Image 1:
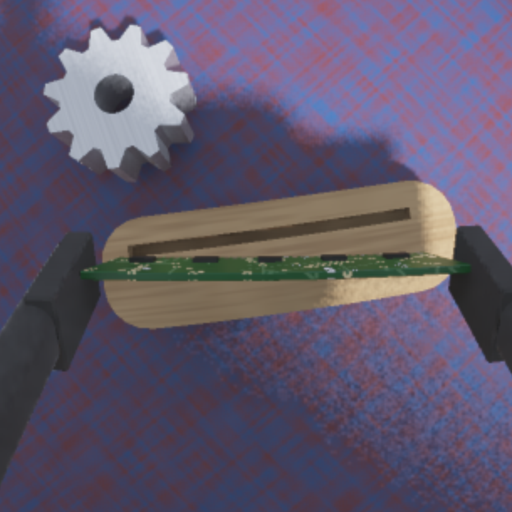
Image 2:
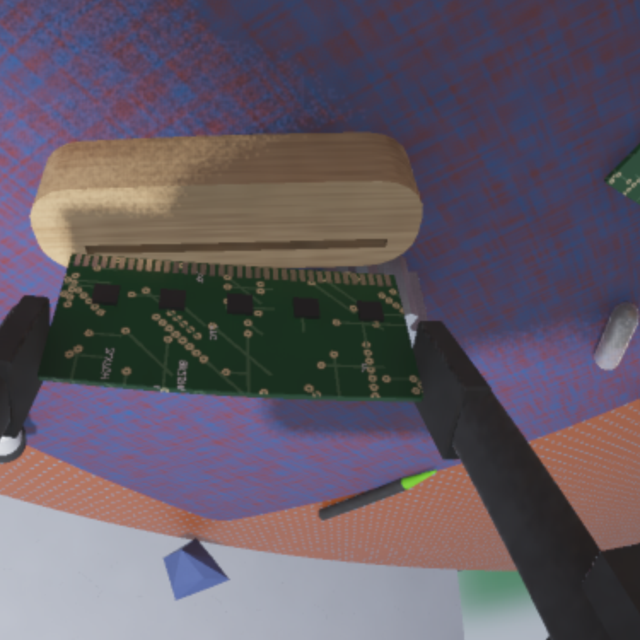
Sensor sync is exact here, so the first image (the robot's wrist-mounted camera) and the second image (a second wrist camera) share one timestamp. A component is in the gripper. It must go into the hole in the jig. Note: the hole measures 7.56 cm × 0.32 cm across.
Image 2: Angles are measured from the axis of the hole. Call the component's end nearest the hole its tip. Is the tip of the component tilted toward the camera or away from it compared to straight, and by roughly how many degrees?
Away from the camera, 8°

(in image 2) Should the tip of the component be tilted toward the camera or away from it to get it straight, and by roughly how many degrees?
Toward the camera, 8°

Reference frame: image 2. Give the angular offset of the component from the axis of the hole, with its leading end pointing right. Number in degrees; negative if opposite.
0

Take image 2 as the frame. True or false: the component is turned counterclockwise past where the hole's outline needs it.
False

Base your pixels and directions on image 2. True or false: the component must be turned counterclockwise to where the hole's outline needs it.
True

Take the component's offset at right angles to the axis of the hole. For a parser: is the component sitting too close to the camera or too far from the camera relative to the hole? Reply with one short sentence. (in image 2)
It is too close to the camera.

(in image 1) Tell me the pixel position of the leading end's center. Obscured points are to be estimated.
x=273, y=259

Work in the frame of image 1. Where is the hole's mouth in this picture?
x=269, y=233

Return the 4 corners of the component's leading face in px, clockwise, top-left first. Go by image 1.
x=126, y=256, x=417, y=252, x=418, y=258, x=127, y=263

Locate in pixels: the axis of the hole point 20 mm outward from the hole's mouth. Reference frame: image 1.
x=269, y=226

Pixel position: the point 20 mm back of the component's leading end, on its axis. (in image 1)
x=275, y=268

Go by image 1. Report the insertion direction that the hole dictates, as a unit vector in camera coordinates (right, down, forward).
[0.02, 0.22, 0.97]

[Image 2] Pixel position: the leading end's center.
x=234, y=267

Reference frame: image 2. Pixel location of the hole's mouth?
x=235, y=246

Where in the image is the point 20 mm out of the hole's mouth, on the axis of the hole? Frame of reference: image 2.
x=235, y=313

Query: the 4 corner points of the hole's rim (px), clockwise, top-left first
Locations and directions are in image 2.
x=84, y=245, x=387, y=238, x=385, y=247, x=87, y=253

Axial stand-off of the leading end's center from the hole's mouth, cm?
1.24 cm

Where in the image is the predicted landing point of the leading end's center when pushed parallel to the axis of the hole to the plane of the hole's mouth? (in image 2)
x=234, y=226

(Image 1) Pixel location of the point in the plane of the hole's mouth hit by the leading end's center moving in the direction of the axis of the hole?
x=273, y=261

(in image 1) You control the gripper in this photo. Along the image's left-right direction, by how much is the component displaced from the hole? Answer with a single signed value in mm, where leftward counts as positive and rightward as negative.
-0.9 mm

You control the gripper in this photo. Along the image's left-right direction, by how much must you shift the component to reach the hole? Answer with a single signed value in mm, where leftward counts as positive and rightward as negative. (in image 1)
+0.9 mm
